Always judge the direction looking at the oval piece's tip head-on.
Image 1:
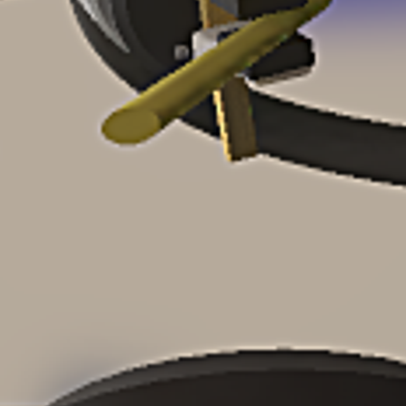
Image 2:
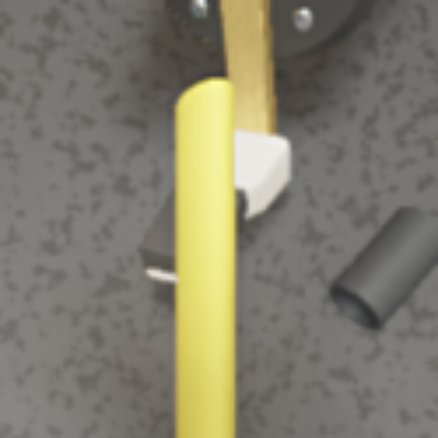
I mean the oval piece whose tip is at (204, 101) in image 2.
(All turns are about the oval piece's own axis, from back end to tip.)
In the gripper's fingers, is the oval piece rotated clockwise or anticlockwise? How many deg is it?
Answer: Anticlockwise, 16°

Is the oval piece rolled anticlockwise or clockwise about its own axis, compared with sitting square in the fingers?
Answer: Anticlockwise
